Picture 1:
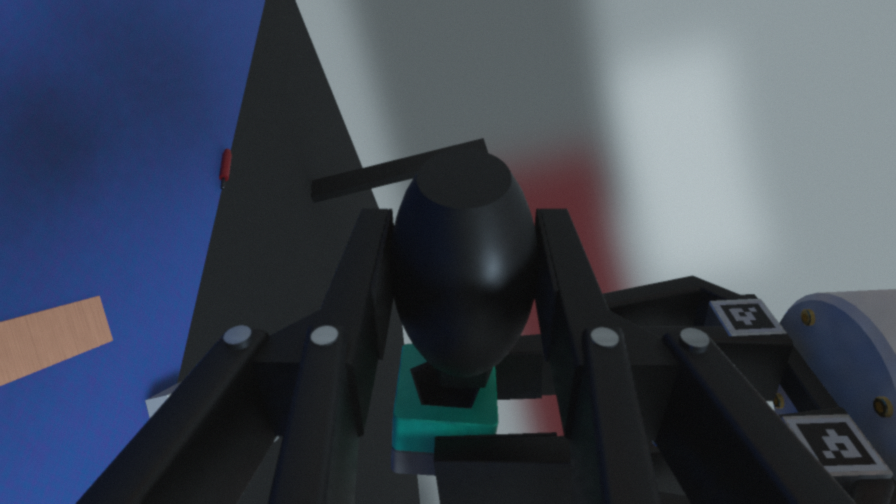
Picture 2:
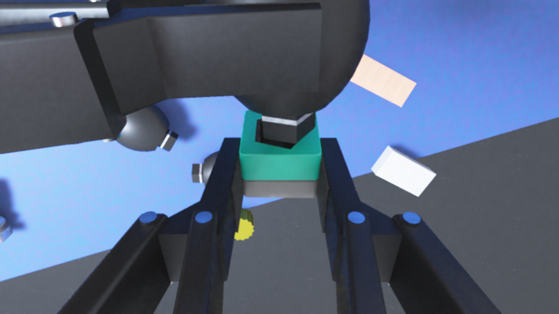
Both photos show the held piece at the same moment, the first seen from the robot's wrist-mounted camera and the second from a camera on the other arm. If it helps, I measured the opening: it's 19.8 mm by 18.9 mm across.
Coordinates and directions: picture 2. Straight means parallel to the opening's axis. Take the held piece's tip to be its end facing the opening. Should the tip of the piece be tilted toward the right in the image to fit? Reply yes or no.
no
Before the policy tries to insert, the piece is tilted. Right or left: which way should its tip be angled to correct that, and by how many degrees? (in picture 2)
Left, 2 degrees
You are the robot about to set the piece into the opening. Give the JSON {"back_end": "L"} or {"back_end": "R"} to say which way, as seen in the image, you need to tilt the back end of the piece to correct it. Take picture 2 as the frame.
{"back_end": "R"}
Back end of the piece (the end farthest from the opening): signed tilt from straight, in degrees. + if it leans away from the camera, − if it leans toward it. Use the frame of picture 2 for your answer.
6°
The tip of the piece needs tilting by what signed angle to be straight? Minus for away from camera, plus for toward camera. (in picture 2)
-6°
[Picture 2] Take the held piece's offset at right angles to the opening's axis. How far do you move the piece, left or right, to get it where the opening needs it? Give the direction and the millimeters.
2.5 mm left
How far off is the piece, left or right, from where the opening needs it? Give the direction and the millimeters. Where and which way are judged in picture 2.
2.5 mm right
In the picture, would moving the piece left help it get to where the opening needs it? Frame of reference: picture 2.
Yes
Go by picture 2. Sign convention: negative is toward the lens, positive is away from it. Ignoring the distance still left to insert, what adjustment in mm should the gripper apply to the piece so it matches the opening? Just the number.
4.3
